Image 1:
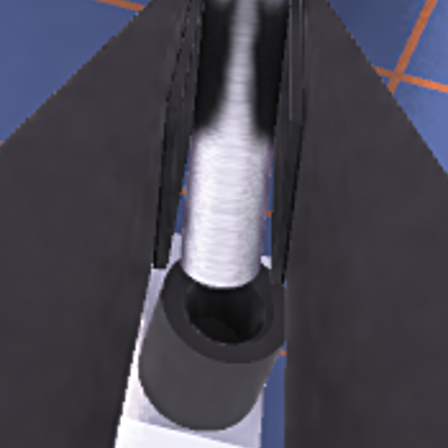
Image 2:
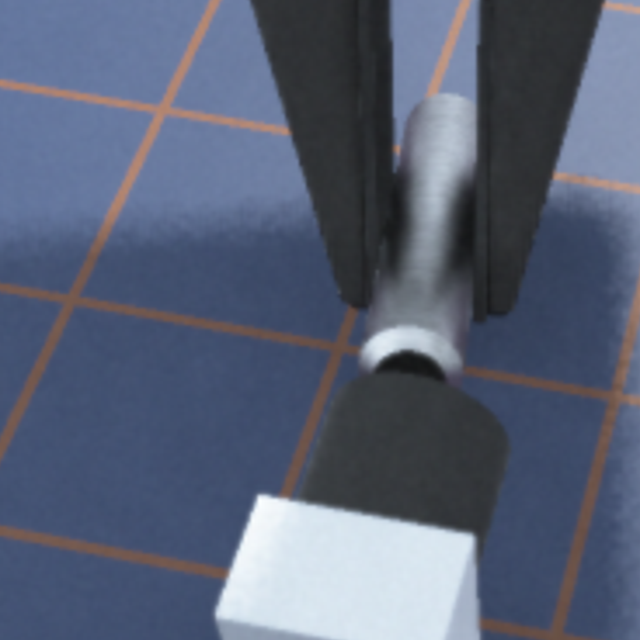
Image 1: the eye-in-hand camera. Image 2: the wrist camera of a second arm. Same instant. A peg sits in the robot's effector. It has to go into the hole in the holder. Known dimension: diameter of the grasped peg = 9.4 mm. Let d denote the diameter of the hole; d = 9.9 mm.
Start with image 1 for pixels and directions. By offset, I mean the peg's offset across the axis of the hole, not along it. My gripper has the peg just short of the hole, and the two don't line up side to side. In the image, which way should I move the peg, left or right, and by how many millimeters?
Right, 2.2 mm

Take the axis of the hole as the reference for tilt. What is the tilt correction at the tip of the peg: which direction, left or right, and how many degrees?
Left, 13°

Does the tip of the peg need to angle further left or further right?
Further left

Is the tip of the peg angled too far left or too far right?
Too far right

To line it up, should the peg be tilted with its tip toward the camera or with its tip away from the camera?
Tilt it 14° with its tip away from the camera.
